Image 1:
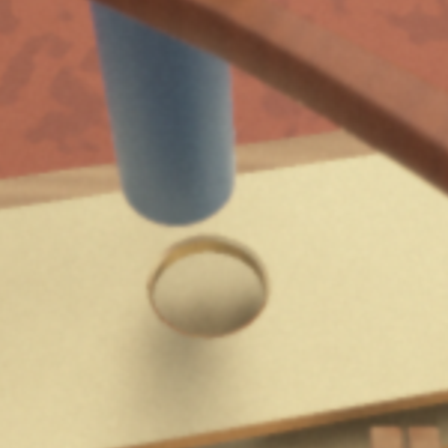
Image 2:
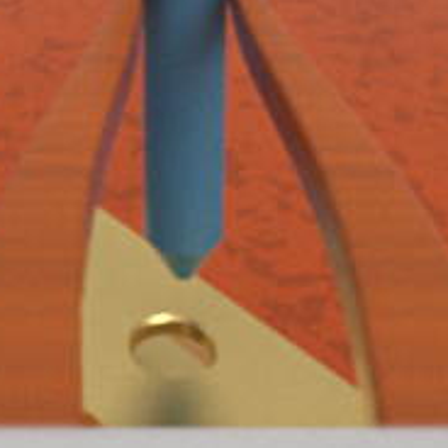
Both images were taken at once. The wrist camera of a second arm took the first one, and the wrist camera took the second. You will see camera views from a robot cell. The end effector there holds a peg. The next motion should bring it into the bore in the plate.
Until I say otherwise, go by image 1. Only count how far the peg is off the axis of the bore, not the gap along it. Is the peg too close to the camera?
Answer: No.
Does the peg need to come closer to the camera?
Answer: Yes.
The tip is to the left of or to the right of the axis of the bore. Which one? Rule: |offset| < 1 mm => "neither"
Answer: left
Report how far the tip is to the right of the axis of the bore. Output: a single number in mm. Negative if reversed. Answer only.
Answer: -3.2
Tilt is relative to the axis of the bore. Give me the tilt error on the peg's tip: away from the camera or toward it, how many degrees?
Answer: Away from the camera, 1.7°
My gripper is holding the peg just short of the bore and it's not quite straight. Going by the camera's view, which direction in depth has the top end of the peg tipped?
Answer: Toward the camera
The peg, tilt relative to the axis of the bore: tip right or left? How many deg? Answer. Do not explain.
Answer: 2.4 degrees right
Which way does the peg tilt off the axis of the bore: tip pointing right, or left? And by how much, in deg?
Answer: 2.4 degrees right
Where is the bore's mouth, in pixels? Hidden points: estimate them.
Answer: (208, 285)
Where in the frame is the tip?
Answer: (182, 216)
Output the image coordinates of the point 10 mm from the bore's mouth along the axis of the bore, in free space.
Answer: (208, 243)
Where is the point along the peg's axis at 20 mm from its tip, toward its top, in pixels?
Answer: (172, 123)
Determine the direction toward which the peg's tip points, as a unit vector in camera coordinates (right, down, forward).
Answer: [-0.04, 0.50, 0.87]
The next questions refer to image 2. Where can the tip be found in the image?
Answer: (183, 274)
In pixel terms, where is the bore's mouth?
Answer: (173, 345)
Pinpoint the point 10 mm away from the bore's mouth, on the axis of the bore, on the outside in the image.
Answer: (176, 296)
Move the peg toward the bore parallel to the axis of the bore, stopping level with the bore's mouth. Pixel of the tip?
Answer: (179, 328)
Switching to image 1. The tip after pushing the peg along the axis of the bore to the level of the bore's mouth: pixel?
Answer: (184, 263)
